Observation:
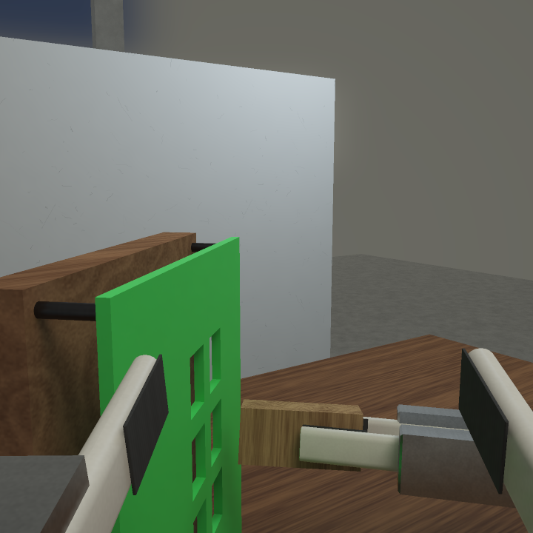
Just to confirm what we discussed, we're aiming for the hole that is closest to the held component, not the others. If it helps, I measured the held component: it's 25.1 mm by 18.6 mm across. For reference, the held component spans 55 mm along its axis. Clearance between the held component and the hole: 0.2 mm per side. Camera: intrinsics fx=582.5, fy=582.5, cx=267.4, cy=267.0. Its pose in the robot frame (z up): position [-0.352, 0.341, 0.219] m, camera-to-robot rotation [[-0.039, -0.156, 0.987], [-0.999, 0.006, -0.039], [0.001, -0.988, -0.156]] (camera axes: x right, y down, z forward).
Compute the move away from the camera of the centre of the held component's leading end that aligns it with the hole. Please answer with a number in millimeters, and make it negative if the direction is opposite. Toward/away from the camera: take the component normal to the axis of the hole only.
0.5
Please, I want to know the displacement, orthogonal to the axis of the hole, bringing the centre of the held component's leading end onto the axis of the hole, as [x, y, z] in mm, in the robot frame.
[-0.2, 0.0, -1.4]
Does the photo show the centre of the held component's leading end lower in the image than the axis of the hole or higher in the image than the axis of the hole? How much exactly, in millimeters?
Higher, 1.3 mm
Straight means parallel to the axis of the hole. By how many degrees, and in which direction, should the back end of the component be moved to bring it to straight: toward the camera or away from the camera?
8°, toward the camera
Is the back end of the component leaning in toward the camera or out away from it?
away
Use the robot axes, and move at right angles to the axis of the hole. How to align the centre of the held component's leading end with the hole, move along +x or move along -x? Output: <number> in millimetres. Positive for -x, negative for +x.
0.2
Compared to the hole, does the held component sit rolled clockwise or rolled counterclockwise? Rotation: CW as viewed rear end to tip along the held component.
Clockwise
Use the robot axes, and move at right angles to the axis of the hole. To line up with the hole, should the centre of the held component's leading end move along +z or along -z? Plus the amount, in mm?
-z, 1.4 mm
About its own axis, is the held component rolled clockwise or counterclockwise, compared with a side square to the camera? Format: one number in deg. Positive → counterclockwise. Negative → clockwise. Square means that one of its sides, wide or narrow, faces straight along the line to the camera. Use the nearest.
15
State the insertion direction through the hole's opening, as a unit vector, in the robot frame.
[0.21, 0.98, 0.00]
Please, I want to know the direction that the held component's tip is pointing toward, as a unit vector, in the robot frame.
[0.08, 1.00, 0.04]
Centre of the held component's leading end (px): (241,430)
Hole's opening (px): (216,431)
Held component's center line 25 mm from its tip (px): (295,433)
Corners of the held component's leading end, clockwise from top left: (243,399), (241,452), (238,464), (240,407)
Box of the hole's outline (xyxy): [210, 398, 221, 467]
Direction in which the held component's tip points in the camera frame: [-1.00, -0.05, 0.03]
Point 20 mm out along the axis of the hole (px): (258,435)
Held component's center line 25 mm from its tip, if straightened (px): (294,434)
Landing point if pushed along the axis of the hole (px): (216,428)
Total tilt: 8 degrees
